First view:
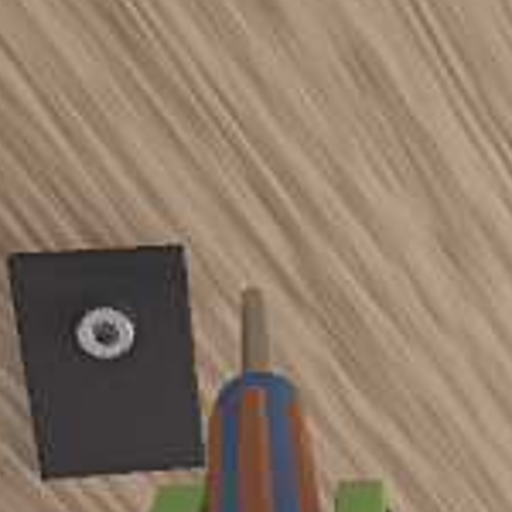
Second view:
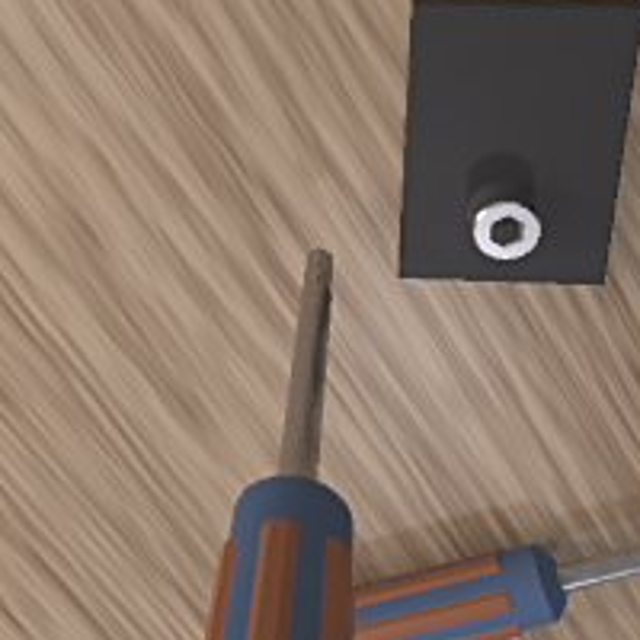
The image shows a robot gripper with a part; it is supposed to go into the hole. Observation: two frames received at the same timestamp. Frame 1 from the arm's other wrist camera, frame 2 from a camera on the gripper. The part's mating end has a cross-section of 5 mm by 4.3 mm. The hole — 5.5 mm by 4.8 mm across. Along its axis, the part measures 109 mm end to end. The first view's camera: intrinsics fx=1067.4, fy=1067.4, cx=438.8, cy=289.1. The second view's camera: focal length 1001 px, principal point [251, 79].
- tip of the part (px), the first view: [252, 296]
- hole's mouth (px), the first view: [104, 334]
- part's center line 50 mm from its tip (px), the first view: [258, 401]
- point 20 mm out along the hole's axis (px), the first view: [88, 375]
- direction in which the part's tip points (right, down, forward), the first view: [-0.18, -0.33, 0.93]
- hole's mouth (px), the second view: [507, 232]
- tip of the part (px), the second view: [320, 259]
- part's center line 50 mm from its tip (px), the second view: [295, 495]
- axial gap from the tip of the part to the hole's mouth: 0 mm
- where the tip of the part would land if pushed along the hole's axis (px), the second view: [320, 258]
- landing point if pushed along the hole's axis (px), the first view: [252, 296]
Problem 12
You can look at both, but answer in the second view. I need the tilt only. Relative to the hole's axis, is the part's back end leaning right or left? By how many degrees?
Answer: left, 2°
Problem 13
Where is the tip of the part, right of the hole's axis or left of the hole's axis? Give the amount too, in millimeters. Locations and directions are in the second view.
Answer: left, 30 mm
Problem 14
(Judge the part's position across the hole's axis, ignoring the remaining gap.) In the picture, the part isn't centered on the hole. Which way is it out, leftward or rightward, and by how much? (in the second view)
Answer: Leftward, 30 mm
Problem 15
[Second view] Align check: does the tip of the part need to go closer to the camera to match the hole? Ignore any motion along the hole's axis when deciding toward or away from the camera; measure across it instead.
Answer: yes
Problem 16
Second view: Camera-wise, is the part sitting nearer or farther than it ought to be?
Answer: farther
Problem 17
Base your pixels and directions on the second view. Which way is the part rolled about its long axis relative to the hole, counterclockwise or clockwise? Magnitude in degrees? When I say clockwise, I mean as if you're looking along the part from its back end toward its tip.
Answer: Hard to tell from this view: somewhere between 19° clockwise and 10° counterclockwise. A closer look or another angle would help.
